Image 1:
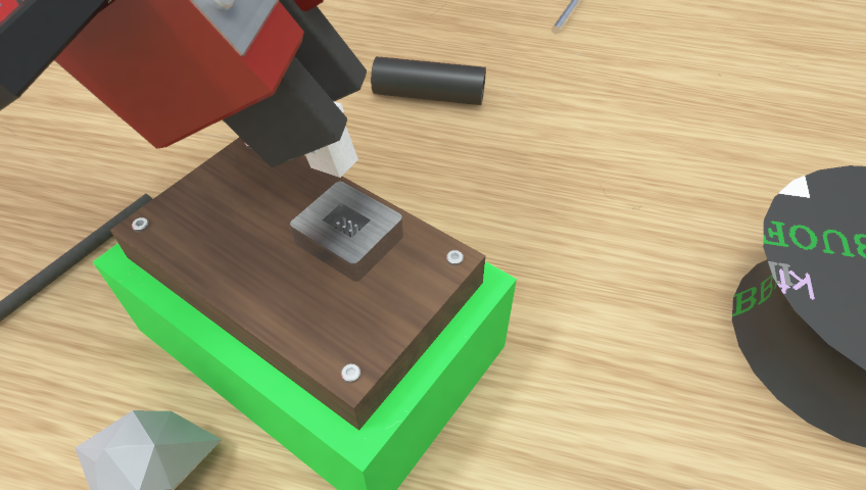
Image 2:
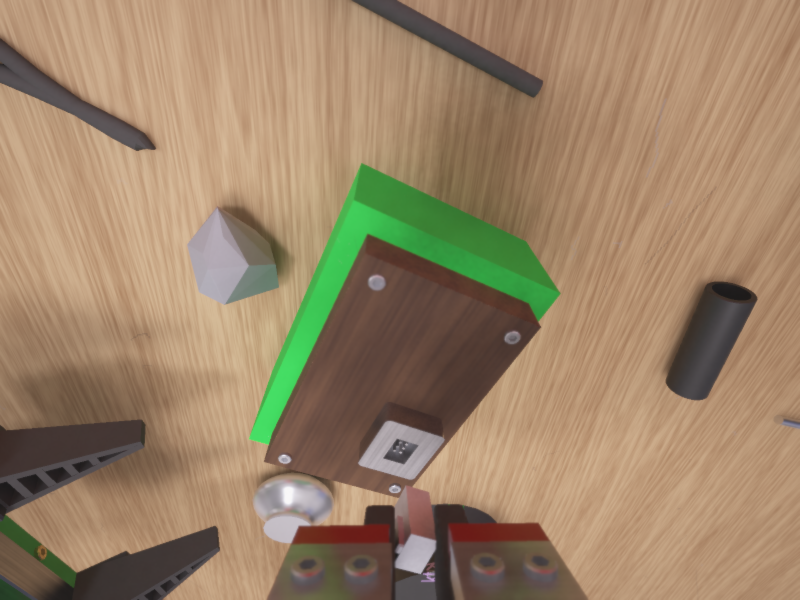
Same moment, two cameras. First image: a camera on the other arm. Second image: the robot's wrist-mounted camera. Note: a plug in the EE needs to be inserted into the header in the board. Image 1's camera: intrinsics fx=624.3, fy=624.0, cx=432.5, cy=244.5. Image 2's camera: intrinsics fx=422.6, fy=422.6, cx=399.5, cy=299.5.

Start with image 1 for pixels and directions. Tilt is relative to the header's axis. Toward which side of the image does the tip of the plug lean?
Right

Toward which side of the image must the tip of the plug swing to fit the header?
Left

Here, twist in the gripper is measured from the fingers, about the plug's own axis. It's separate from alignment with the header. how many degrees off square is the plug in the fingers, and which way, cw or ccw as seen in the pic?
23° cw

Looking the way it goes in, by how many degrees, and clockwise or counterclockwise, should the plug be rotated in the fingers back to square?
It should be rotated 23° counterclockwise back to square.

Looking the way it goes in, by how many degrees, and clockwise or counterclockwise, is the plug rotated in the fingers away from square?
It's rotated 23° clockwise away from square.

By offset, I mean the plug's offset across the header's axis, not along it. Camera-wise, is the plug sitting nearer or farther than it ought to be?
farther

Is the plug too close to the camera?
No.

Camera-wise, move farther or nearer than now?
Nearer

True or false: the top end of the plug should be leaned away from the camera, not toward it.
False

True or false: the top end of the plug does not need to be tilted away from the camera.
True
